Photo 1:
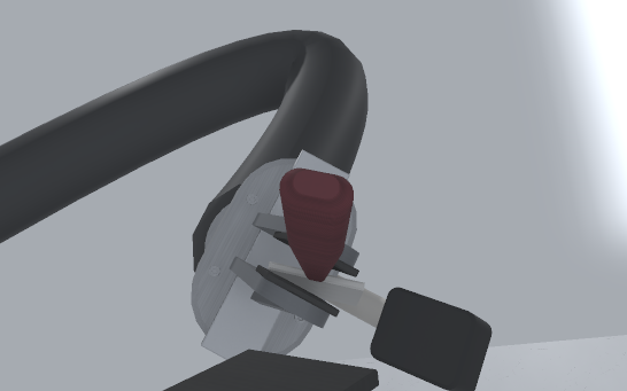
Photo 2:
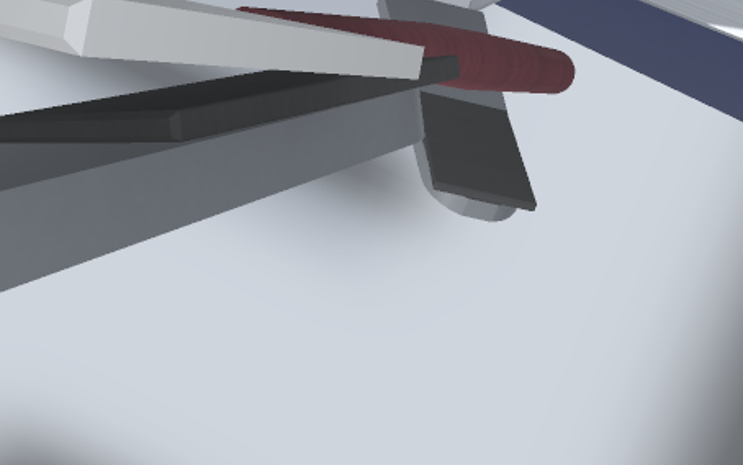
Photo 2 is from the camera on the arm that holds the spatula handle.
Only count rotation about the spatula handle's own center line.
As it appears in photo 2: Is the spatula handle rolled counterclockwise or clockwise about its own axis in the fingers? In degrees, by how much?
Clockwise, 16°
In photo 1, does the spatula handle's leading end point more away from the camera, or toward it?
Toward
